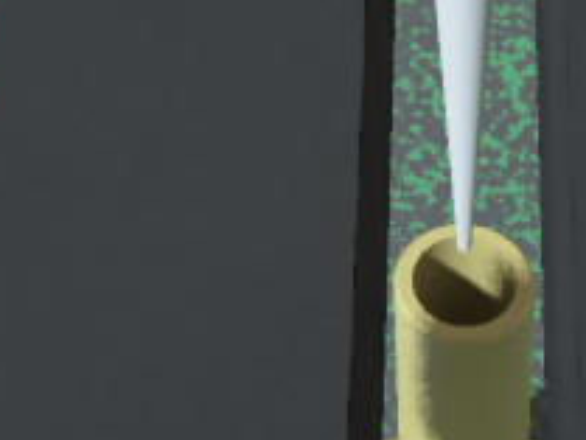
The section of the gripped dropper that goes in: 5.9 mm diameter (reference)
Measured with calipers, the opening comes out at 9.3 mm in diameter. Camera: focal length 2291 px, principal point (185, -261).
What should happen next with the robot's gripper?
It's lined up and straight, so push it straight in.
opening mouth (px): (464, 280)
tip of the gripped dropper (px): (464, 245)
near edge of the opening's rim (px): (464, 326)
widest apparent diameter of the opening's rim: 105 px
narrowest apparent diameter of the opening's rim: 90 px
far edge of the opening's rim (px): (464, 236)
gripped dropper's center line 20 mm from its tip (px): (464, 106)
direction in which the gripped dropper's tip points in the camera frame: [0.08, 0.72, 0.69]
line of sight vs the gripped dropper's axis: 33°
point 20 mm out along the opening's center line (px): (464, 148)
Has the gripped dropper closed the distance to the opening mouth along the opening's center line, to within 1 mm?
no
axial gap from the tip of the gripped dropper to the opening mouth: 7 mm
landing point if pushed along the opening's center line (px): (464, 288)
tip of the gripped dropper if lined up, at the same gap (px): (464, 237)
